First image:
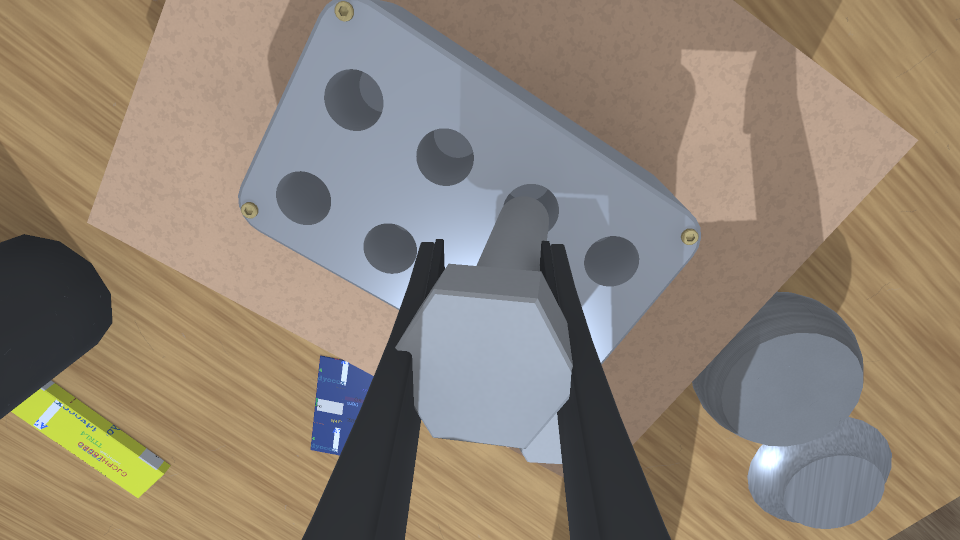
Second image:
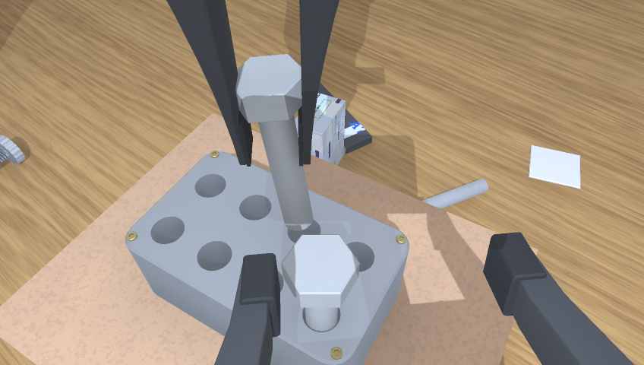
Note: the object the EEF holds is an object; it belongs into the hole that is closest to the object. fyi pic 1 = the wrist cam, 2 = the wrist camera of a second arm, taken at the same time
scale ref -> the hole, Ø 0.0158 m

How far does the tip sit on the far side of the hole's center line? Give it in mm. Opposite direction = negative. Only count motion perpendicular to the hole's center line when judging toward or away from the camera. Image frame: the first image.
0

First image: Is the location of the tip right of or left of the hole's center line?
Left

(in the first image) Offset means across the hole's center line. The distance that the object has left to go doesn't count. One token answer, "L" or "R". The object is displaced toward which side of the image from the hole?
L

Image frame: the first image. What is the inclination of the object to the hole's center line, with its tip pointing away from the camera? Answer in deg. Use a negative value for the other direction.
3

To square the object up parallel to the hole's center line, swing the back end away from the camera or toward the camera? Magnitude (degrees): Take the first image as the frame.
3 degrees away
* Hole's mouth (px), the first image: (530,211)
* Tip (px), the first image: (523,220)
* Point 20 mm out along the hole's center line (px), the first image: (533,235)
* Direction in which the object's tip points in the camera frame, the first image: [0.14, -0.35, 0.93]
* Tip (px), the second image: (298,219)
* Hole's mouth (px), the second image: (304,230)
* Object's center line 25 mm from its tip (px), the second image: (290,181)
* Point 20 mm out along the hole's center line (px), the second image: (302,204)
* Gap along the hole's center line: 9 mm
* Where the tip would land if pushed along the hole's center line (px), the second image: (299,230)
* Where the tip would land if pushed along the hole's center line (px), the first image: (523,210)

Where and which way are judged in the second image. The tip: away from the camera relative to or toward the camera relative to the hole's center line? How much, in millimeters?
0 mm

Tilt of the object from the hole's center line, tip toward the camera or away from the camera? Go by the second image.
Toward

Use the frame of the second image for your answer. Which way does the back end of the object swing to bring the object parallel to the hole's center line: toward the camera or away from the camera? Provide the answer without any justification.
Toward
